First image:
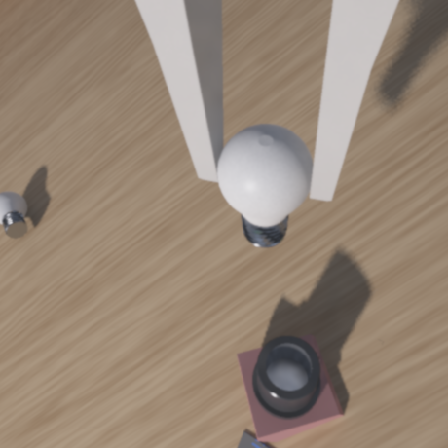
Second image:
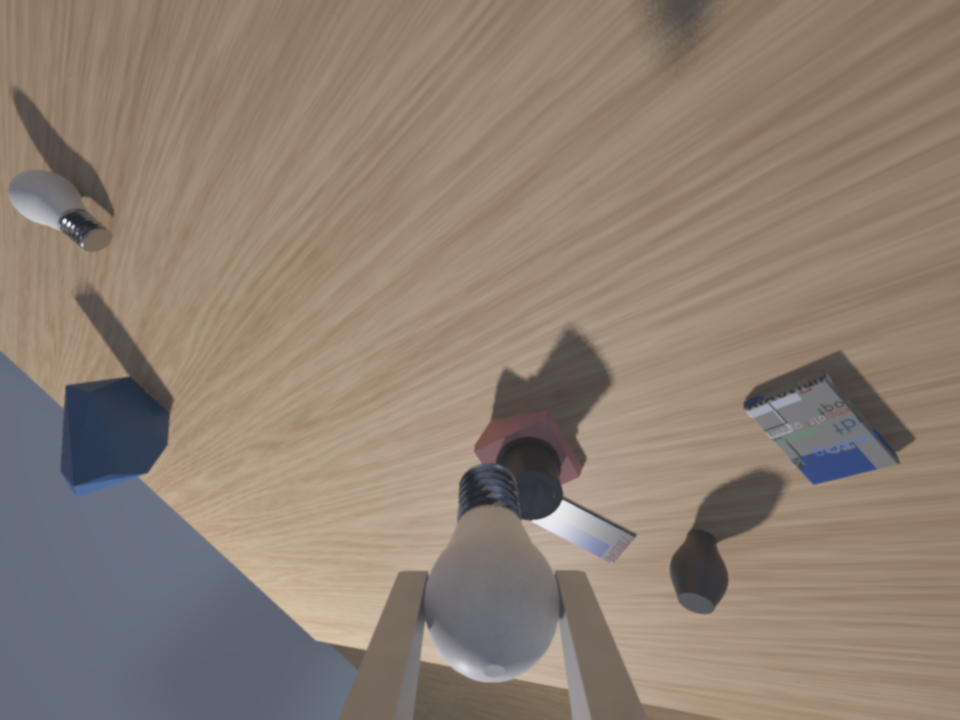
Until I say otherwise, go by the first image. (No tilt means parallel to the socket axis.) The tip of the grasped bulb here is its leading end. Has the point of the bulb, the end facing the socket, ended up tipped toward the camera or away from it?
Away from it
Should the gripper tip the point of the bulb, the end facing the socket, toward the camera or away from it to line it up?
Toward the camera
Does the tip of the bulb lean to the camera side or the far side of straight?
It leans to the far side, by 6°.
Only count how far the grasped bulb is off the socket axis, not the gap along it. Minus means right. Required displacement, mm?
-13 mm
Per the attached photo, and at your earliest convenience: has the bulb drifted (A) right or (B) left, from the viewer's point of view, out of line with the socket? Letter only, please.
B
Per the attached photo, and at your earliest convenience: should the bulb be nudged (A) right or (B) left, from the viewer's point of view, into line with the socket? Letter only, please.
A
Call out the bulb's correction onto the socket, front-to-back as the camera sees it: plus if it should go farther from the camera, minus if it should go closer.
-37 mm
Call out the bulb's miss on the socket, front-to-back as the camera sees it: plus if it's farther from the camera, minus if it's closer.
+37 mm
